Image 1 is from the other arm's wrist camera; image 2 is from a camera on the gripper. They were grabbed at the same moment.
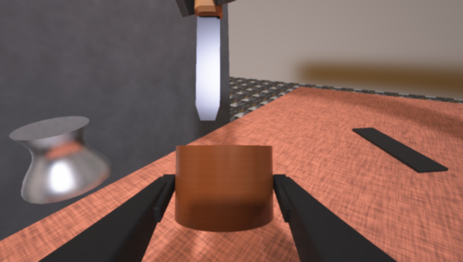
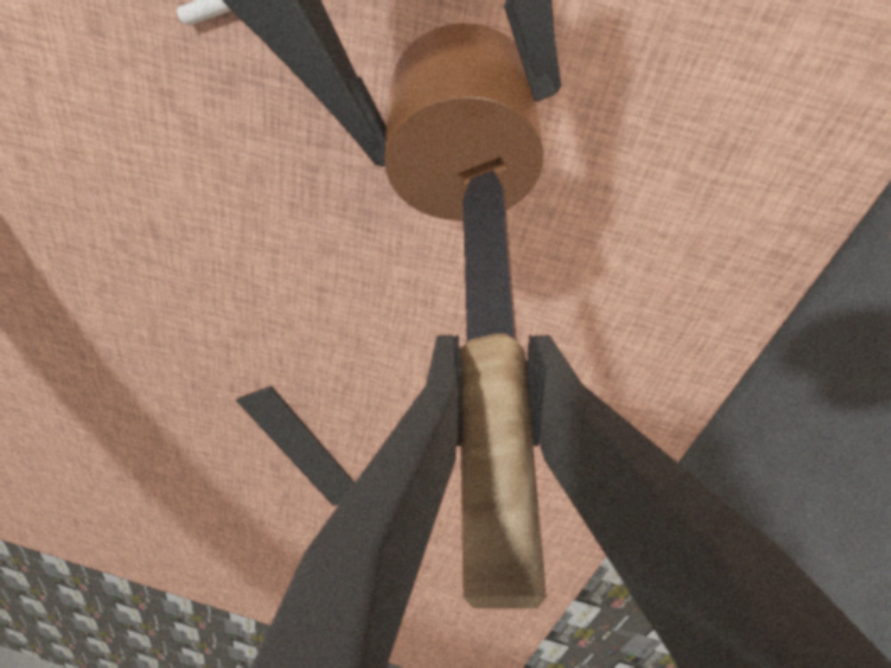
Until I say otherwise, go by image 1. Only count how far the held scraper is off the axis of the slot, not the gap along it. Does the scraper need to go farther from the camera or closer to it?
Farther from the camera, by 9.9 mm.

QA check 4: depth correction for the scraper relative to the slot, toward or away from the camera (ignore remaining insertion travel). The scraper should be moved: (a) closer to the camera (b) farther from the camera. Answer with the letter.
b

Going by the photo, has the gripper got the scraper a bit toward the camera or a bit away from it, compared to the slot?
A bit toward the camera, 9.9 mm.

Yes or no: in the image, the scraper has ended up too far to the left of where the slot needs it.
Yes

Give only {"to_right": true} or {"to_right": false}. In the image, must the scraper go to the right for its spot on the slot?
{"to_right": true}

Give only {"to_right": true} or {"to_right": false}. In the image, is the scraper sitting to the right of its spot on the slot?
{"to_right": false}
